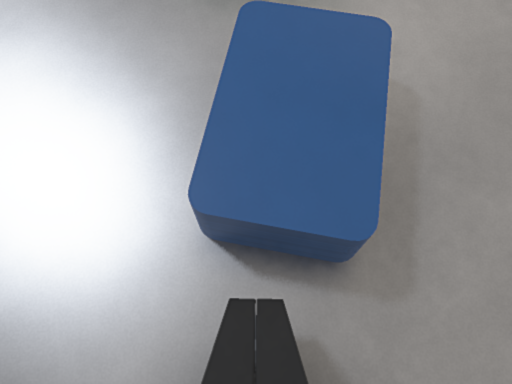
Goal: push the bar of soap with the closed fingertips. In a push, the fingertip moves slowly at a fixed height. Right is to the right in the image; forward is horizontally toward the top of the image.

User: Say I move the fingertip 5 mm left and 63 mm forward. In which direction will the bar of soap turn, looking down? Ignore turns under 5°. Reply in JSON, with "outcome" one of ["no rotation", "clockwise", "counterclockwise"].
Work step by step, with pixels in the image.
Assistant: The push goes from (255, 330) to (241, 150).
In the image, it goes mostly up.
The center of mass is at (296, 125).
The push's line passes left of the center of mass.
Pushing up, left of the center of mass, turns it clockwise.
Answer: {"outcome": "clockwise"}
